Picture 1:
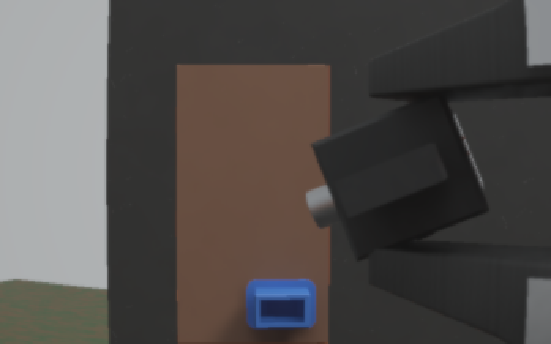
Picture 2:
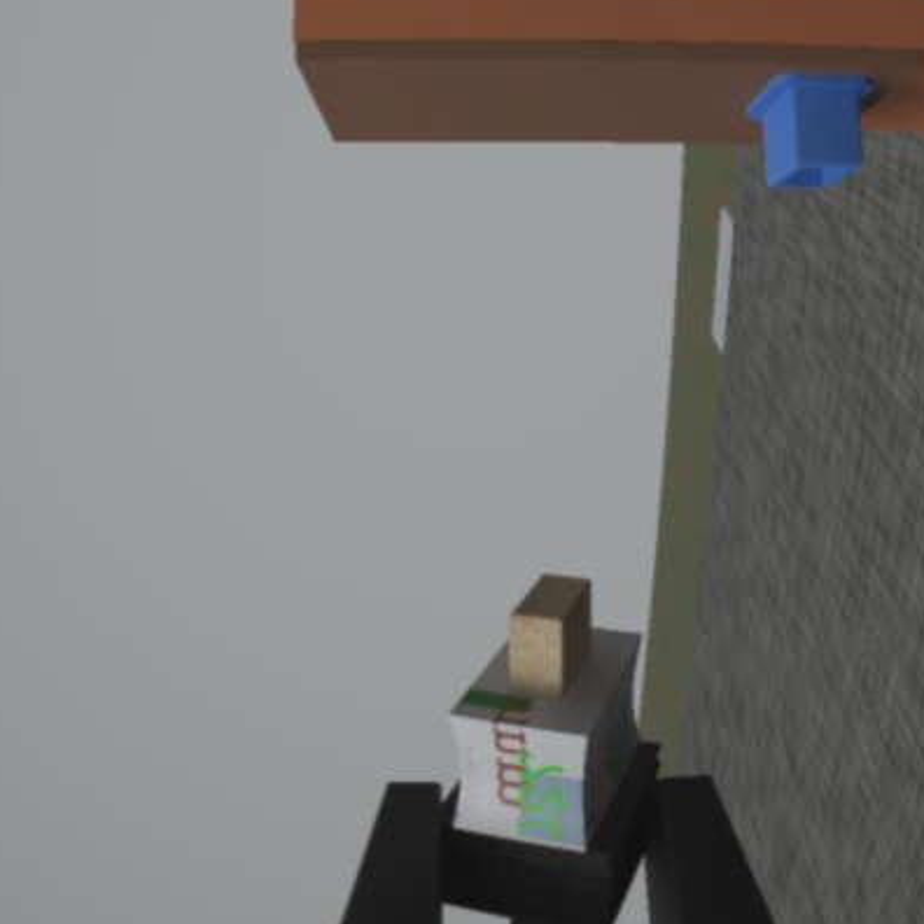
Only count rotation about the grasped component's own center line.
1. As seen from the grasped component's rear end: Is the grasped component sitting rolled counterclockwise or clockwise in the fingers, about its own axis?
counterclockwise
